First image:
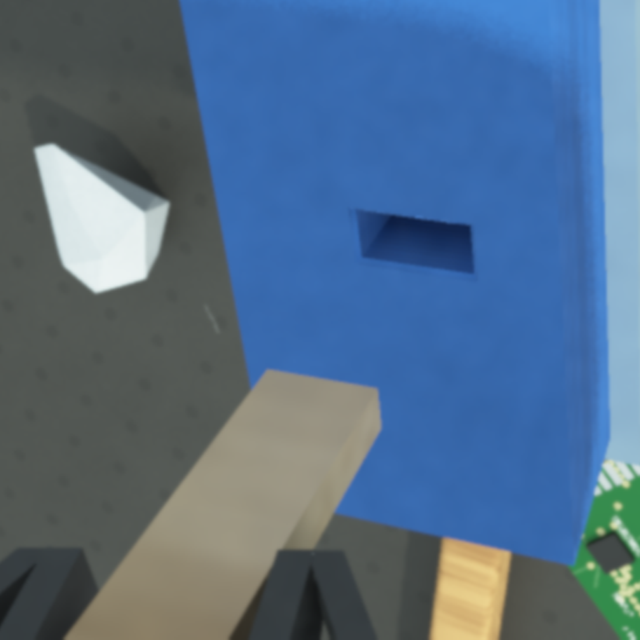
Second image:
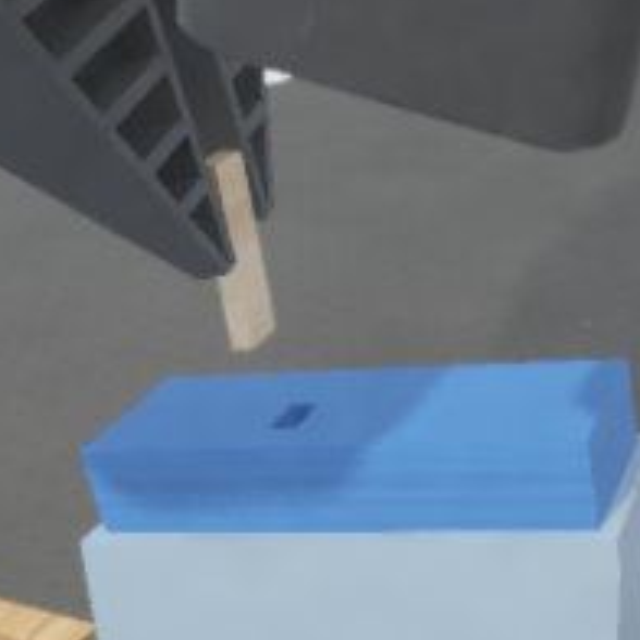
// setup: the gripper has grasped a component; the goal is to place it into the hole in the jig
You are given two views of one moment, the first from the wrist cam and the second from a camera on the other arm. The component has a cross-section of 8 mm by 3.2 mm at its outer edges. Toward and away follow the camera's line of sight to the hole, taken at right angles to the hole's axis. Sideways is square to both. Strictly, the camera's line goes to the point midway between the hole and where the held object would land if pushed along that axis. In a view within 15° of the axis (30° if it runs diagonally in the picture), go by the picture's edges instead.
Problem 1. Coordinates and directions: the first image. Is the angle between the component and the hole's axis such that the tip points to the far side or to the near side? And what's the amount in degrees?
3° to the far side
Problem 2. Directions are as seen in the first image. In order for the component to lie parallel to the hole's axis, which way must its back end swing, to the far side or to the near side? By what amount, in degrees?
3° to the far side
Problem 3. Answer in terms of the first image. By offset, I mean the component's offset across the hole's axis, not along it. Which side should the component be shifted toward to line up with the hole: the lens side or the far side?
the lens side
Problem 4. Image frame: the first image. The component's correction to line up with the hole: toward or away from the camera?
Toward
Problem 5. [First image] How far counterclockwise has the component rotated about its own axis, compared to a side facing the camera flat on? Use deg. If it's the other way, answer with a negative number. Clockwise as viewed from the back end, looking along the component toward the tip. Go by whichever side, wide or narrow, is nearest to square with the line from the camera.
32
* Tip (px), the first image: [324, 398]
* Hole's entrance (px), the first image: [412, 244]
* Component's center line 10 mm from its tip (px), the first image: [247, 514]
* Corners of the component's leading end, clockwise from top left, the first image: [267, 369], [377, 388], [381, 428], [272, 407]
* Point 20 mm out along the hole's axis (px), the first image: [282, 450]
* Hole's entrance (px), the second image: [293, 414]
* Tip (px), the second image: [254, 338]
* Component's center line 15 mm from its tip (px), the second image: [234, 241]
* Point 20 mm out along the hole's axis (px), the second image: [262, 287]
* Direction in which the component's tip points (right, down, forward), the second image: [0.10, 0.89, 0.45]
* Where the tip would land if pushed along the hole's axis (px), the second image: [272, 408]
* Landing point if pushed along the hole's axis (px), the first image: [392, 289]
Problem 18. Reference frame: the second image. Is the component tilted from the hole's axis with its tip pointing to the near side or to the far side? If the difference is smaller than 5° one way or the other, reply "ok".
ok
